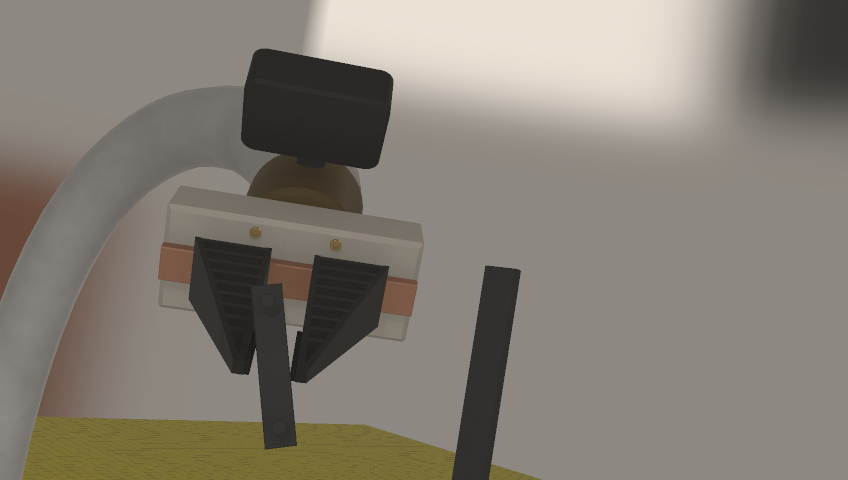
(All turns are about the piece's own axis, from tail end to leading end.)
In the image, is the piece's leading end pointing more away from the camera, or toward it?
toward

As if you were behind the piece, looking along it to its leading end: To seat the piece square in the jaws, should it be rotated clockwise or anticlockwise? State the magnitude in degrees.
anticlockwise, 14.4°
